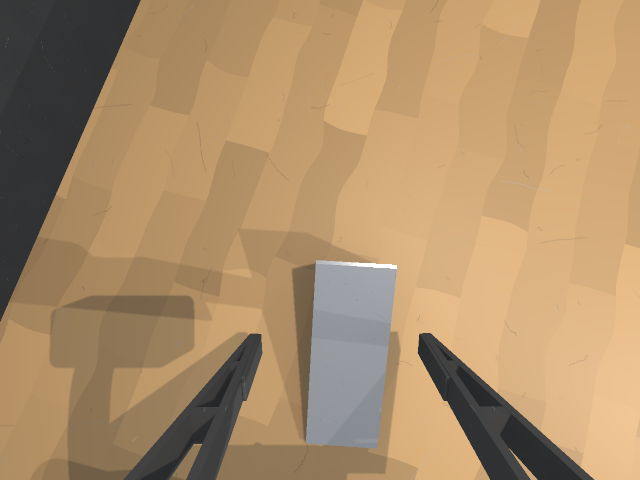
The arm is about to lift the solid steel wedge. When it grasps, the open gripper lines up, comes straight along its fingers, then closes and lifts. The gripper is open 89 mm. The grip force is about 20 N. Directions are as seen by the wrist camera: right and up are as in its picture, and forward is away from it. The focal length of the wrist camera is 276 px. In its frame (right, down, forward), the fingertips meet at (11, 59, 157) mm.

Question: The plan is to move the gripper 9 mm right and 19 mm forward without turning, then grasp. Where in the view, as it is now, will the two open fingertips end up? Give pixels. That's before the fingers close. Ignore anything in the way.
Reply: (282, 332) and (421, 331)

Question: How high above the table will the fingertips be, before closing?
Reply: 10 mm

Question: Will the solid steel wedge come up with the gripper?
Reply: Yes.

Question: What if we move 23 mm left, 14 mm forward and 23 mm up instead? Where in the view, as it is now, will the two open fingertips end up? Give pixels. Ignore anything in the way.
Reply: (228, 297) and (372, 296)

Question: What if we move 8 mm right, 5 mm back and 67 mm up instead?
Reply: (274, 226) and (435, 225)

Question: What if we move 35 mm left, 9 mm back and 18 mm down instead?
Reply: (194, 382) and (359, 382)
